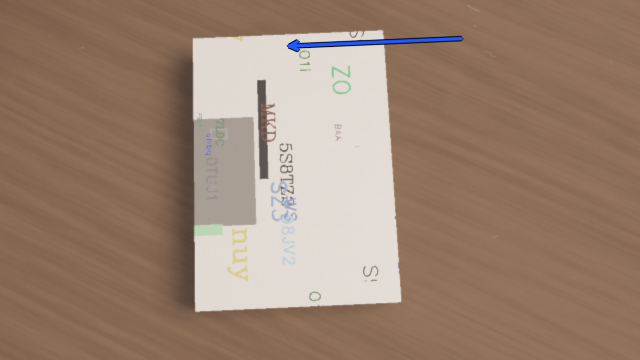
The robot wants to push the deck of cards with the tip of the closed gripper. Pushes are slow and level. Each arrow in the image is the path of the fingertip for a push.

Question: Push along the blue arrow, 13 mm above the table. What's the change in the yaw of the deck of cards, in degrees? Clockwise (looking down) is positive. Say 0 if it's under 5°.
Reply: -29
